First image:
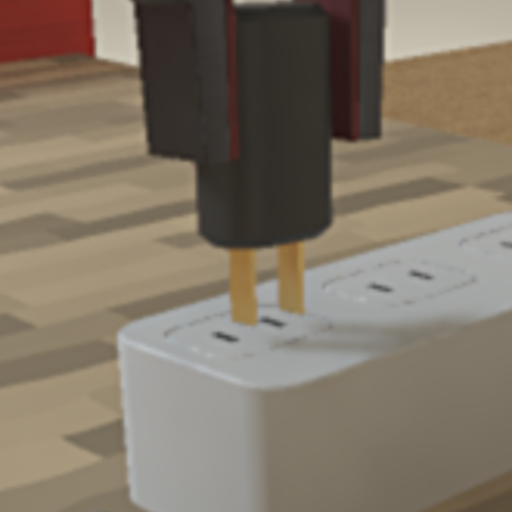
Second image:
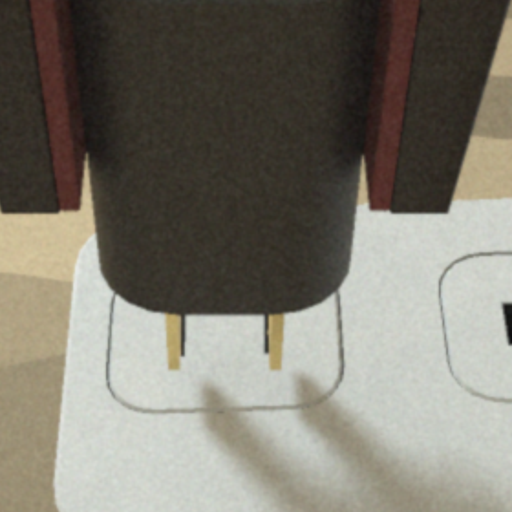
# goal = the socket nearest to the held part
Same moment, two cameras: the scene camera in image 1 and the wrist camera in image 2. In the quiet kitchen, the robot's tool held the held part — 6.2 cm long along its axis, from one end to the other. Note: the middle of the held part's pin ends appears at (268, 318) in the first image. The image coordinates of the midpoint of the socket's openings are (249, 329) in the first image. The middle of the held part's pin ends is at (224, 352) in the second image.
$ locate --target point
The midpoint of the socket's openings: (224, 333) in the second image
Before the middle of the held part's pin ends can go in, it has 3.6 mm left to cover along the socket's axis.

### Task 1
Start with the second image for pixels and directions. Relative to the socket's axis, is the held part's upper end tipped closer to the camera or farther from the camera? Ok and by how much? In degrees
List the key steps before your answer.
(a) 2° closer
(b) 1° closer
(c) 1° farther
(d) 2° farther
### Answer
If it were straight, the held part would be seen about 37° from end-on
It's seen about 39° from end-on
Its upper end leans 39 - 37 = 2° farther from the camera, so its tip points closer to the camera
So: d
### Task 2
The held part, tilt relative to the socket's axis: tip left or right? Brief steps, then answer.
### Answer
Tip at (224, 352)
50 mm back along its center line: (224, 27)
If it were straight, that would be at (192, 41)
The difference has a component of 33.5 px right
At about 10.44 px/mm, that's 33.5 / 10.44 = 3.2 mm
Its upper end leans asin(3.2 / 50) = 4° that way, so its tip points left
So: Left
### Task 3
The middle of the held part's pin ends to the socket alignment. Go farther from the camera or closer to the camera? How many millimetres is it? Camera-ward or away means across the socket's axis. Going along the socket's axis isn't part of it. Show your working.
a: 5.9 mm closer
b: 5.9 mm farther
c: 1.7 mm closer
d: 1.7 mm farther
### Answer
The second image: tip at (224, 352), socket at (224, 333)
The first image: tip at (268, 318), socket at (249, 329)
Let g be the gap along the axis, d the offset away from the second image's camera, and s the offset to the right in the second image
s ≈ -0.2 mm
In the second image it looks -2.4 mm out along the axis: 0.61 g + 0.79 d = -2.4
In the first image it looks 2.1 mm out along the axis: 0.95 g + 0.23 d + 0.22 s = 2.1
Solving: g = 3.7 mm, d = -5.9 mm
So: b
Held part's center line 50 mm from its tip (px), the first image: (262, 66)
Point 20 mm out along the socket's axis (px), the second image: (214, 232)
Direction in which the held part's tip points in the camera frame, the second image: [0.00, 0.63, 0.78]
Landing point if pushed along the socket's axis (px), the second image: (226, 369)
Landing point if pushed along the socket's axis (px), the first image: (269, 335)
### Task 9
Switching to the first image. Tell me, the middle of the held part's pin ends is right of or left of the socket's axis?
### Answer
Right
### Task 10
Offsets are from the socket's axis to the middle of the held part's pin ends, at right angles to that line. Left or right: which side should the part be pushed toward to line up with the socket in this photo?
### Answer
left
